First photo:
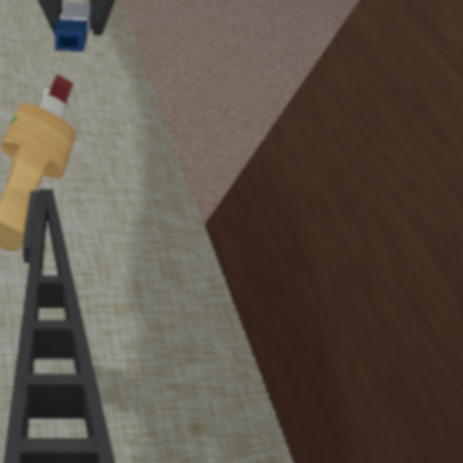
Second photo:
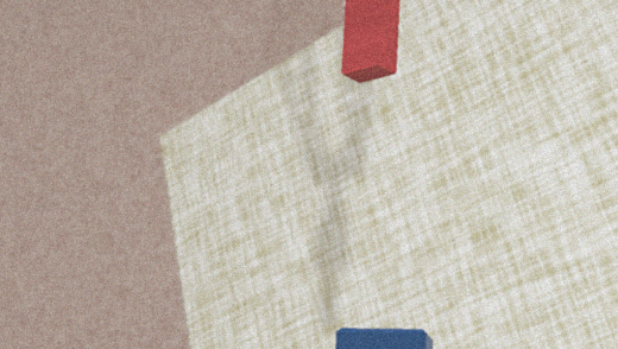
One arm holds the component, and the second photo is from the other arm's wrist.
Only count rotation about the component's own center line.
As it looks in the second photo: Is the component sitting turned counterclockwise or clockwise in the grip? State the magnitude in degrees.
Counterclockwise, 28.7°
